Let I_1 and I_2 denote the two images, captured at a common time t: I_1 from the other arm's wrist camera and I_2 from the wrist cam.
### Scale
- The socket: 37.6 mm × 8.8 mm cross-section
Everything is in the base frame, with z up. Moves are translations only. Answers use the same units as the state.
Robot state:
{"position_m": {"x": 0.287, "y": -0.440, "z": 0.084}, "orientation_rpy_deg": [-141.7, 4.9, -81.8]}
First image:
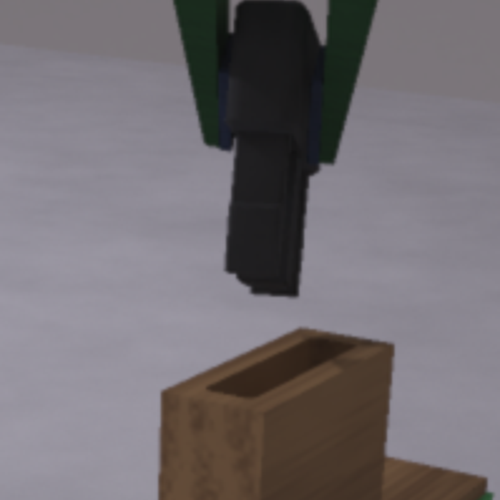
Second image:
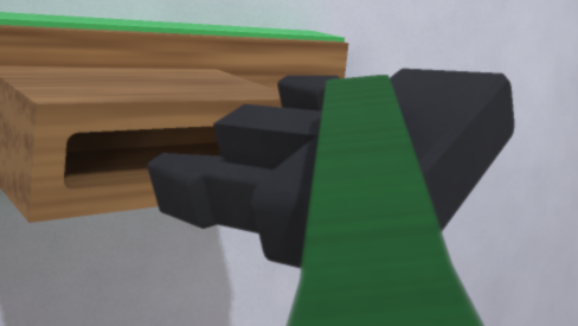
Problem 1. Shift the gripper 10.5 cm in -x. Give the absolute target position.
{"x": 0.182, "y": -0.440, "z": 0.084}
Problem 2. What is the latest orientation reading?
[-141.7, 4.9, -81.8]
